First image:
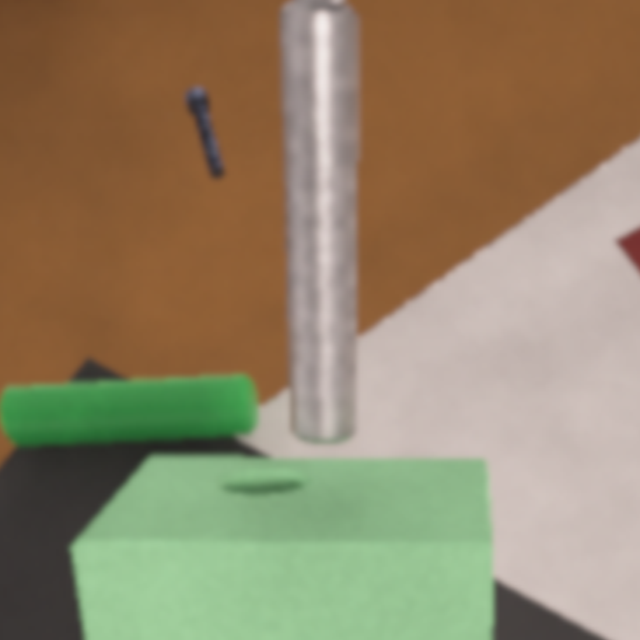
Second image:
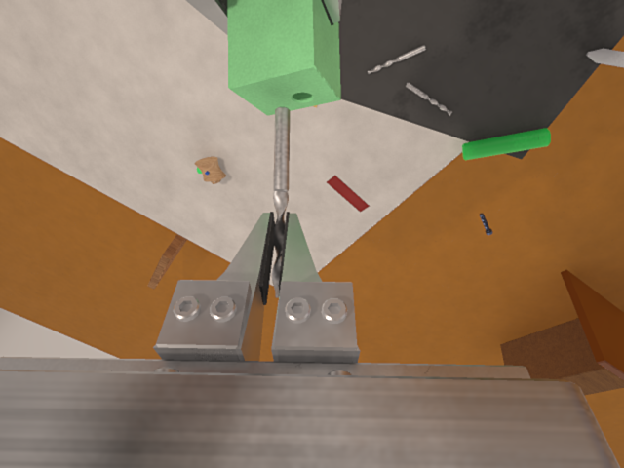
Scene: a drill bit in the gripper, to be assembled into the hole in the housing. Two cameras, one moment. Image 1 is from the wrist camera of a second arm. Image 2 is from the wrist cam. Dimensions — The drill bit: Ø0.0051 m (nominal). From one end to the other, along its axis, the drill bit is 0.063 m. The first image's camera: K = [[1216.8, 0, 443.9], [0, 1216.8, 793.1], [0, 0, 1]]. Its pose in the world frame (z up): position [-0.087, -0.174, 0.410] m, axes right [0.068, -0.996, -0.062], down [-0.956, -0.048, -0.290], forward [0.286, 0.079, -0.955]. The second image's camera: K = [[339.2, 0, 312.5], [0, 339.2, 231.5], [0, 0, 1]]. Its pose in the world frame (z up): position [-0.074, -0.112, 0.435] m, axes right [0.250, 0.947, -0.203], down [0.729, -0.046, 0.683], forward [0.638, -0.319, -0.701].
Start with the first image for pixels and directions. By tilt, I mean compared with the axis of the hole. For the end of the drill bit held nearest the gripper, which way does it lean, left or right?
right
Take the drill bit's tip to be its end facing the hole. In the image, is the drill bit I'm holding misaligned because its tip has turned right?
No
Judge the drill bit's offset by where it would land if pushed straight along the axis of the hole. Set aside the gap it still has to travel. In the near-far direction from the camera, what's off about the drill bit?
It's too near the camera.
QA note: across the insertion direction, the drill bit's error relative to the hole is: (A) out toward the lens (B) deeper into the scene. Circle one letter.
A
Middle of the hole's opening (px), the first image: (262, 480)
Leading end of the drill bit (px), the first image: (324, 437)
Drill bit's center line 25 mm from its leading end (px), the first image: (319, 60)
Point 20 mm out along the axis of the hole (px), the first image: (243, 211)
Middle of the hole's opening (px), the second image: (302, 97)
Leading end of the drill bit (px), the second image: (282, 109)
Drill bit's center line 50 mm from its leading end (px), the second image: (279, 258)
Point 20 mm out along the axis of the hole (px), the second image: (303, 155)
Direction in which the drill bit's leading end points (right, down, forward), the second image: [0.01, -1.00, 0.07]
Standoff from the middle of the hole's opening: 4.5 mm
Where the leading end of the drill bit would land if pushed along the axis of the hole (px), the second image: (282, 96)
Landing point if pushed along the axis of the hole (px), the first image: (326, 494)
